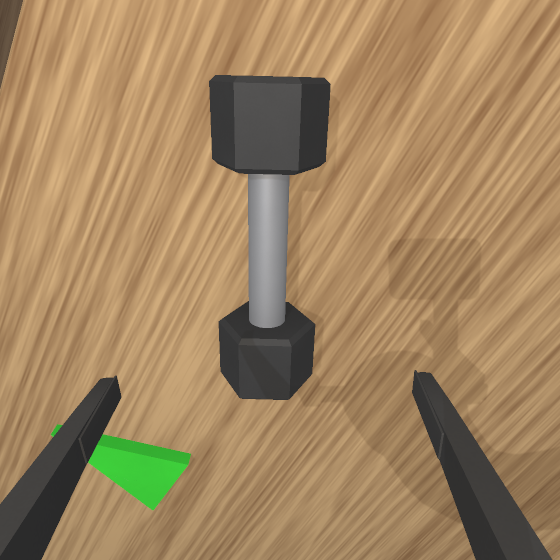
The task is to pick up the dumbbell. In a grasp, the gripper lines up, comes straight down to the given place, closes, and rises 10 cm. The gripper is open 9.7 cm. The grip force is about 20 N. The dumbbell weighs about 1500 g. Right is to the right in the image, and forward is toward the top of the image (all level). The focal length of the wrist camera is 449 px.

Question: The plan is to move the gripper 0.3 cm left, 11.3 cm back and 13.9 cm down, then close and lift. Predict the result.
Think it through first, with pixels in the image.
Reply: Open fingertips: (204, 391) and (339, 389)
Their height above the table: 2.8 cm
Way in: clear.
Between the pads: nothing. They close 0.6 cm to the side of it.
Answer: The fingers miss it, and close on air.
